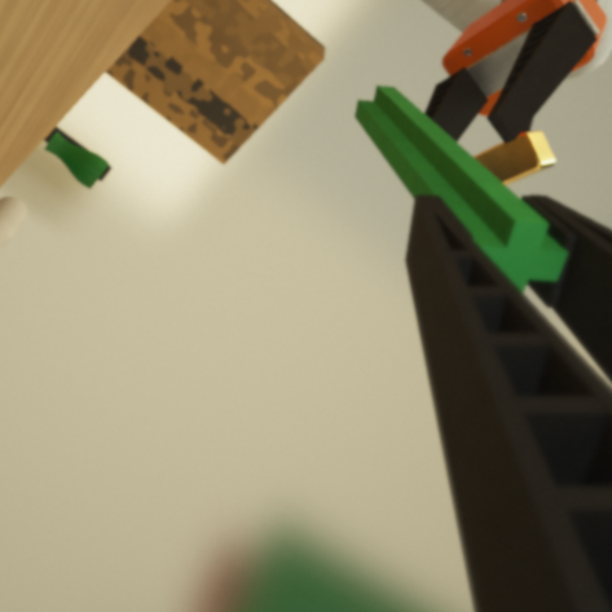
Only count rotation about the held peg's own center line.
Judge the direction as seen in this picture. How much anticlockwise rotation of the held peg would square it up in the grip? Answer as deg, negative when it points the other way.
5
